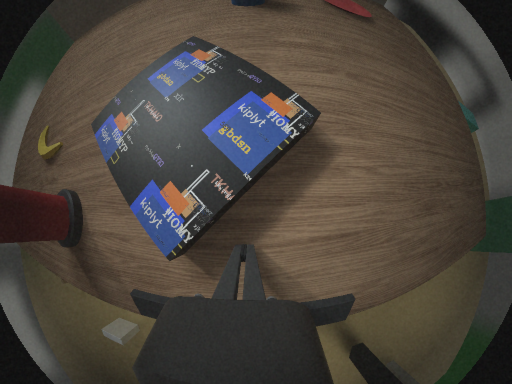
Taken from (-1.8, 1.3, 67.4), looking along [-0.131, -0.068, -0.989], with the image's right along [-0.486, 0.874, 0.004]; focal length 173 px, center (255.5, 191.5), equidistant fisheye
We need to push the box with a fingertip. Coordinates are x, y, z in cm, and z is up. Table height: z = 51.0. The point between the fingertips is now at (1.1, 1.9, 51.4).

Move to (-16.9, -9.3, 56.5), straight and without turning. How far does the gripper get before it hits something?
About 3.9 cm

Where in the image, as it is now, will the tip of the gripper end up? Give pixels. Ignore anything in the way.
(237, 38)

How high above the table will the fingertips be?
5.5 cm
